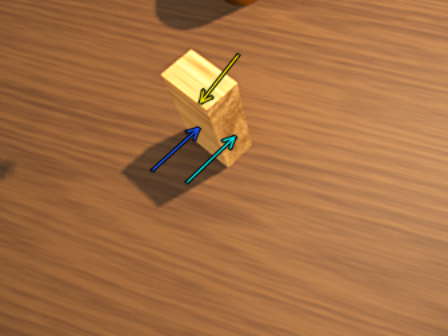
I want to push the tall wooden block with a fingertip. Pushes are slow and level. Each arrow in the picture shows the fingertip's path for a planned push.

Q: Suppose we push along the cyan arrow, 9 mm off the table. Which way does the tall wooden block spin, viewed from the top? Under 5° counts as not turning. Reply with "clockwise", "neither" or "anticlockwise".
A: anticlockwise
